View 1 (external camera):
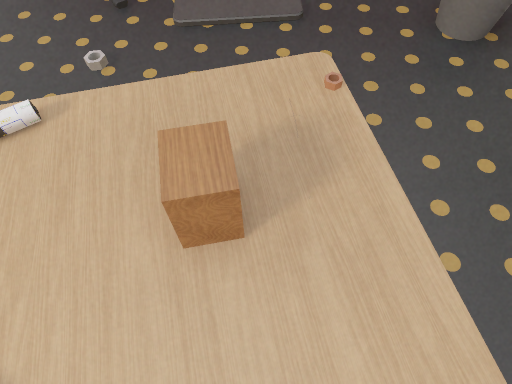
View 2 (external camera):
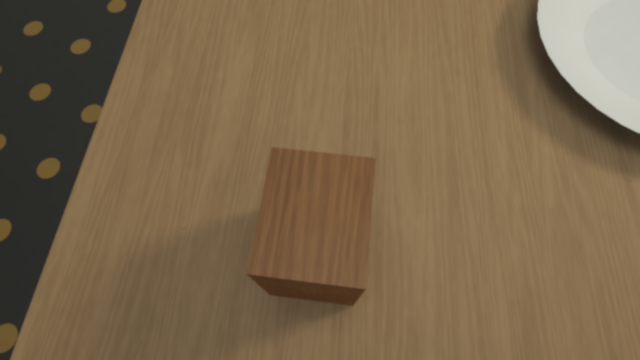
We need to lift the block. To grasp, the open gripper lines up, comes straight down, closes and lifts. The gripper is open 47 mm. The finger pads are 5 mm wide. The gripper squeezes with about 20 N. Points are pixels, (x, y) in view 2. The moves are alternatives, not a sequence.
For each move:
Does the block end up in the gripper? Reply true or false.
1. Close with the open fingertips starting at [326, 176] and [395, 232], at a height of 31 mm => false
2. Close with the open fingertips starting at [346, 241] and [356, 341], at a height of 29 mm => false
